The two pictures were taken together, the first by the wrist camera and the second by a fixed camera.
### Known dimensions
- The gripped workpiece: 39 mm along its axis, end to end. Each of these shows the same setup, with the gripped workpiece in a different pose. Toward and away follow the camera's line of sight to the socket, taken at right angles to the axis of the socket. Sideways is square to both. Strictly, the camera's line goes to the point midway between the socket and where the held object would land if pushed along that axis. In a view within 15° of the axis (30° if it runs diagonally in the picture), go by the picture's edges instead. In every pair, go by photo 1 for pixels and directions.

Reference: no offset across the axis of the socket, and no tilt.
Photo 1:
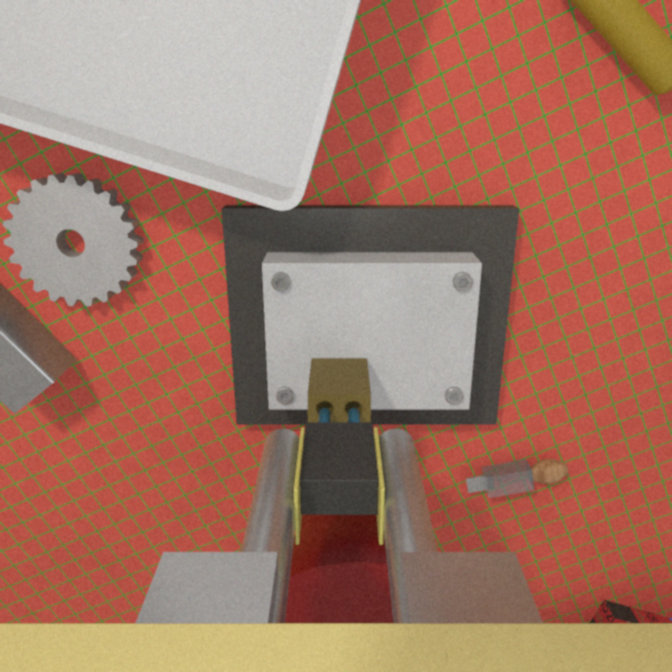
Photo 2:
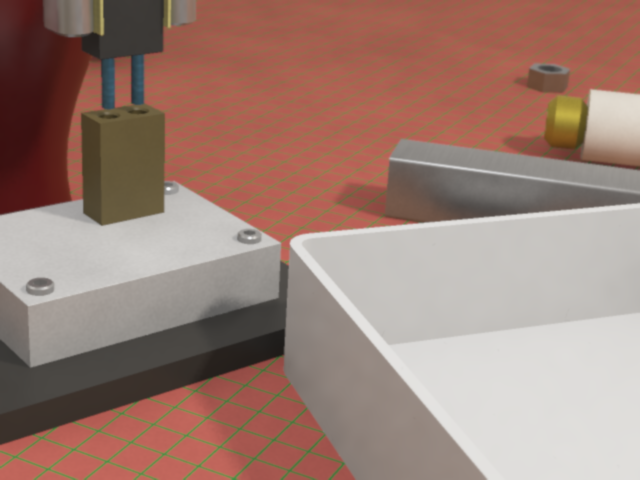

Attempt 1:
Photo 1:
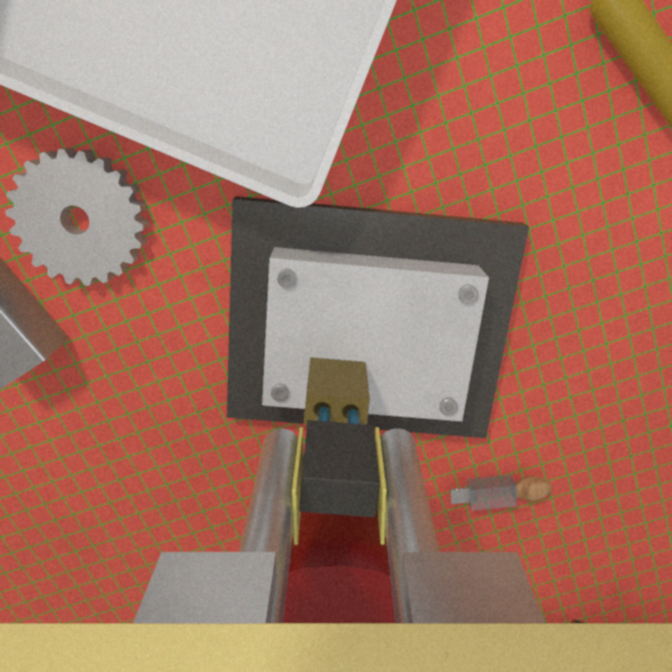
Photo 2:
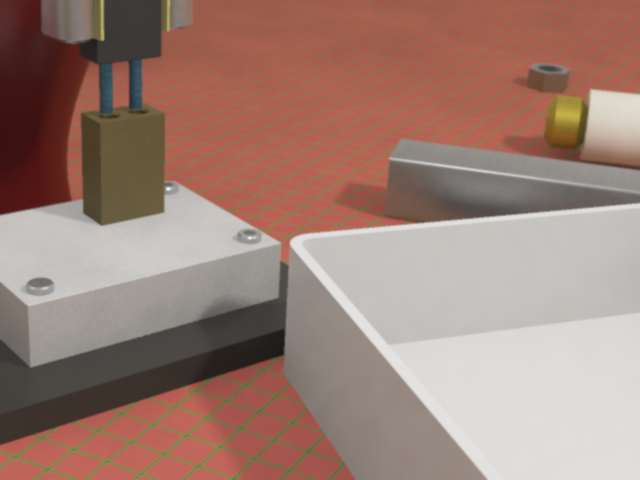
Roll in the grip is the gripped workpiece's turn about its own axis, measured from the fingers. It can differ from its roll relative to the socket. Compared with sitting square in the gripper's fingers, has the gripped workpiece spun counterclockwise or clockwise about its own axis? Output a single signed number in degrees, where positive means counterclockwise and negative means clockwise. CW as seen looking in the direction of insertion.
-5
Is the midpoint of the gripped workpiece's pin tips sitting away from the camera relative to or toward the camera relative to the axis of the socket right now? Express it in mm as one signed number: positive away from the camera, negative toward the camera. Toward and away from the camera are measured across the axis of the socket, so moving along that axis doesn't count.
-0.1
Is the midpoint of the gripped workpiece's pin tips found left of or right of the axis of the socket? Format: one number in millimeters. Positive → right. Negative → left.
+0.7
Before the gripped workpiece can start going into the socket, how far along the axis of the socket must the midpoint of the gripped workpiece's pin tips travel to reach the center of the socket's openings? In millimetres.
0.9 mm

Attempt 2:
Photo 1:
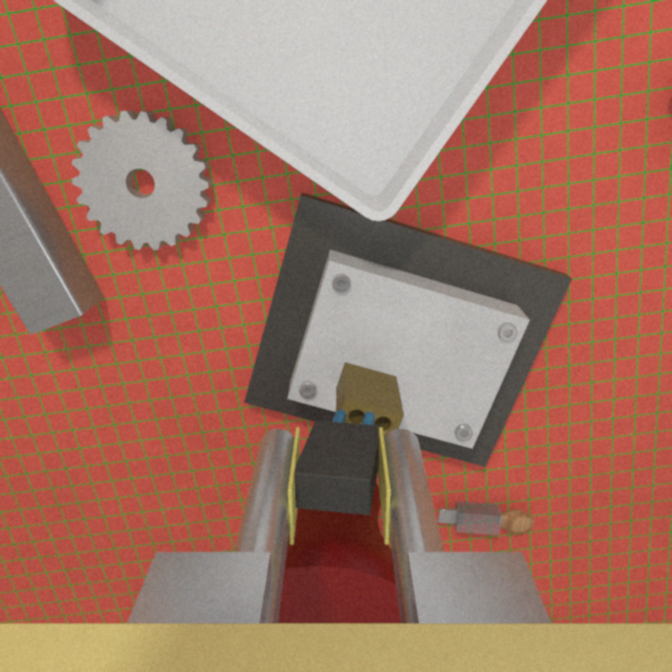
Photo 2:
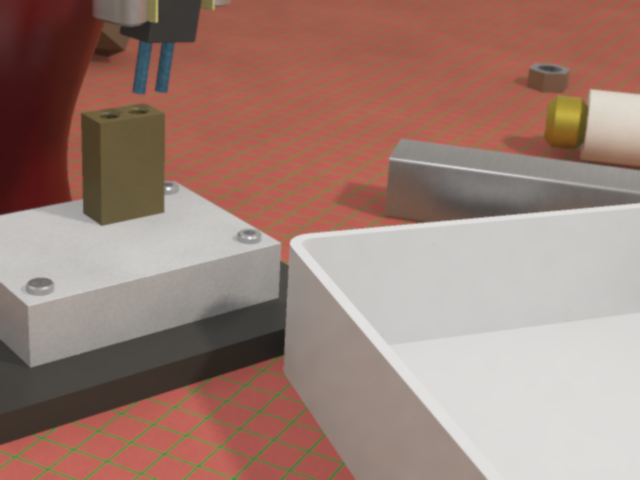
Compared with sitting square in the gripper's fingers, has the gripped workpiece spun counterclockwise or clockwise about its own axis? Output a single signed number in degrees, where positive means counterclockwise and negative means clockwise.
0
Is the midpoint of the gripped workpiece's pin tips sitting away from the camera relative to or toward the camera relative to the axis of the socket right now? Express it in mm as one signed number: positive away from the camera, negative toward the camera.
-5.0
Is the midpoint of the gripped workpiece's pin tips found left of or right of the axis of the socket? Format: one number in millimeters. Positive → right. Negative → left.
-4.0
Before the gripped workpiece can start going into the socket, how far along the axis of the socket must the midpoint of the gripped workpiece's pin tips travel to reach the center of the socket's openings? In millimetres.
5.3 mm

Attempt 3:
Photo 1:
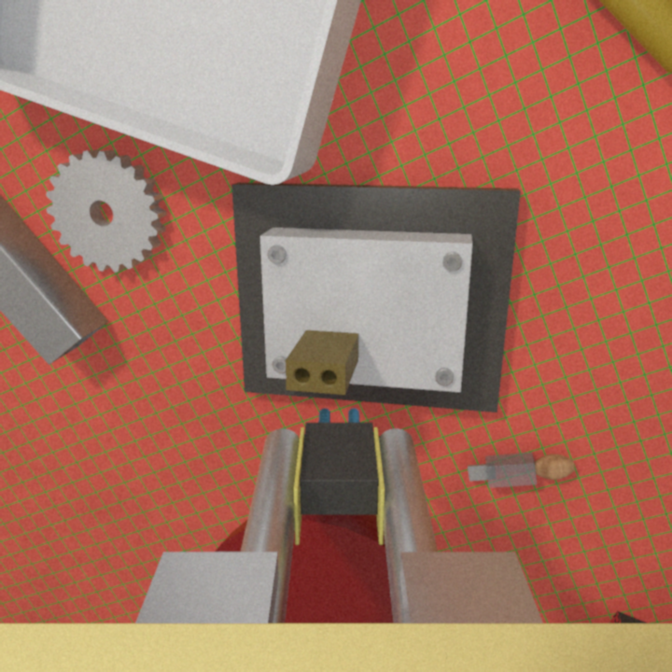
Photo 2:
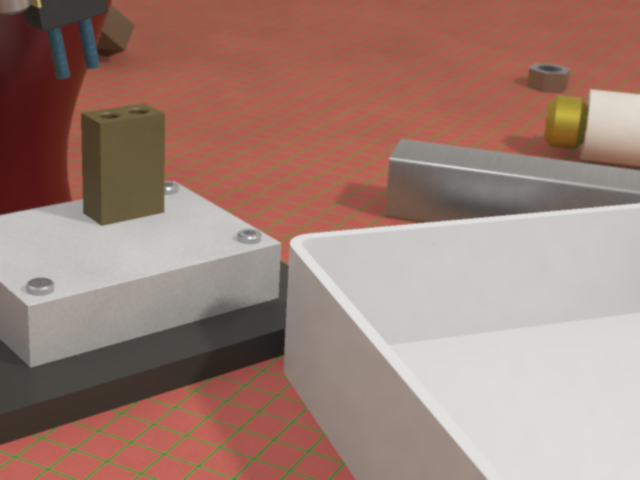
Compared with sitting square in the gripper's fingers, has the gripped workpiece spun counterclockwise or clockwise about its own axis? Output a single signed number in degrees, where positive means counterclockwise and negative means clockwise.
0
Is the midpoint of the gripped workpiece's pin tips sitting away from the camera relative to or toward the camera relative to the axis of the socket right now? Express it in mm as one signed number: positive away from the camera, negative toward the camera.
+1.8
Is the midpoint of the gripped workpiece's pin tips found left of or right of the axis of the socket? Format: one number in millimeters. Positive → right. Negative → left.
+10.4
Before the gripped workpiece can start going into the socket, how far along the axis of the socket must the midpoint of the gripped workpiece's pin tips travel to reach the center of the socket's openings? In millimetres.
10.0 mm

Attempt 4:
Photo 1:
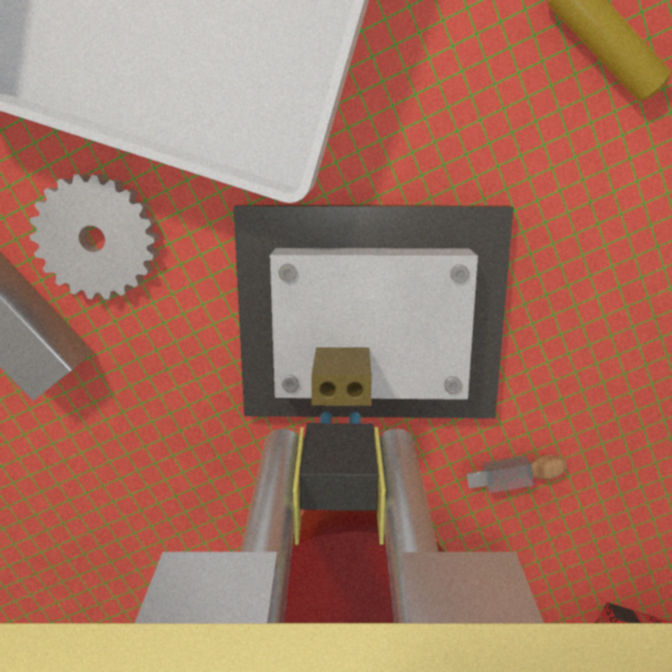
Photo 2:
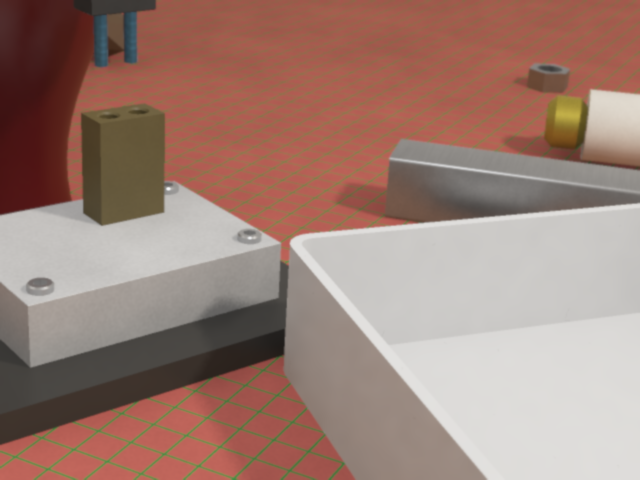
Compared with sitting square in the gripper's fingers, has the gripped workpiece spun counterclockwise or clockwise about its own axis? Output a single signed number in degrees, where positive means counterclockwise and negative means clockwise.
0
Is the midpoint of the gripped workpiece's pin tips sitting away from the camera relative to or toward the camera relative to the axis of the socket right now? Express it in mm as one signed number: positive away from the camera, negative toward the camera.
+3.4
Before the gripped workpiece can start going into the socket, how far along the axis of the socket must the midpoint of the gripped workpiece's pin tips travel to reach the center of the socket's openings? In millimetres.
11.5 mm
